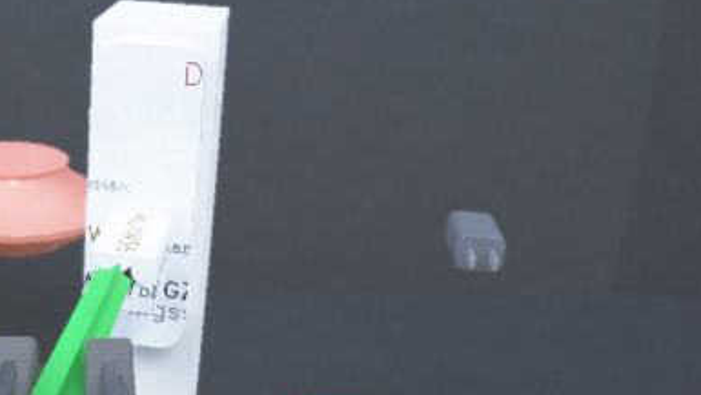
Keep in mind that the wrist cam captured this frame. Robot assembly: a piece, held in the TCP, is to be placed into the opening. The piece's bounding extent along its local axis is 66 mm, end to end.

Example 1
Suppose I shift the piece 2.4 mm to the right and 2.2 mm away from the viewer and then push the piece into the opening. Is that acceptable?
Not yet. Swing the piece's tail end 4° away from the viewer, pivoting on its tip. Roll it 3° clockwise, as seen from its tail end. Then make that move, and push it straight in.
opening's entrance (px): (123, 283)
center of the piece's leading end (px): (113, 279)
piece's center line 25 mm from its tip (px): (93, 322)
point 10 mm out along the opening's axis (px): (116, 302)
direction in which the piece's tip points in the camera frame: [0.16, -0.25, 0.95]
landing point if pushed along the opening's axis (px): (116, 270)
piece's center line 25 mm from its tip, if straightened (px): (91, 331)
